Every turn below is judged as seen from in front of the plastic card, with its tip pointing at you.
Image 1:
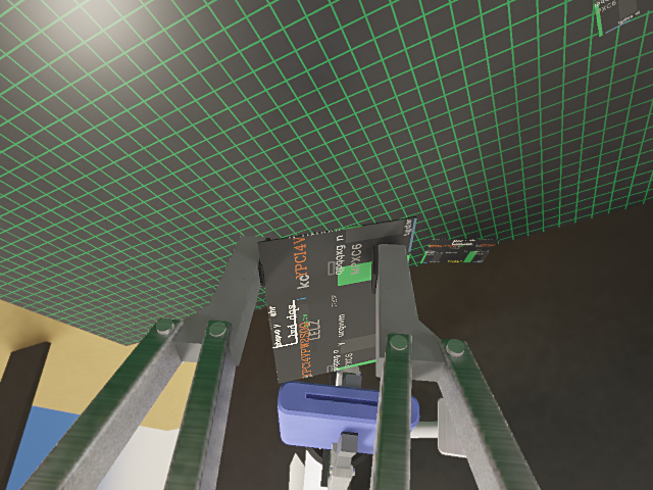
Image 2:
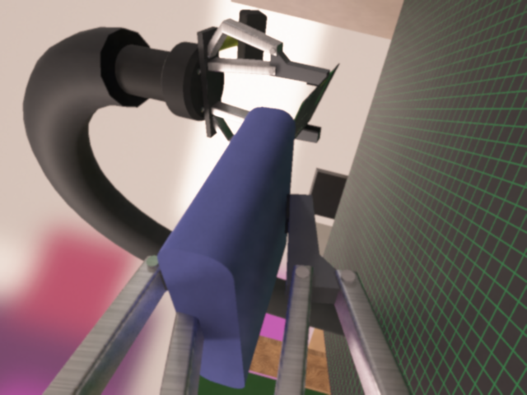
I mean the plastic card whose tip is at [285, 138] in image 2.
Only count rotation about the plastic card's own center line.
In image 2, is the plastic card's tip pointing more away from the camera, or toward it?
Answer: Toward
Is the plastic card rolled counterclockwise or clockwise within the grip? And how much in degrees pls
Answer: 19° clockwise
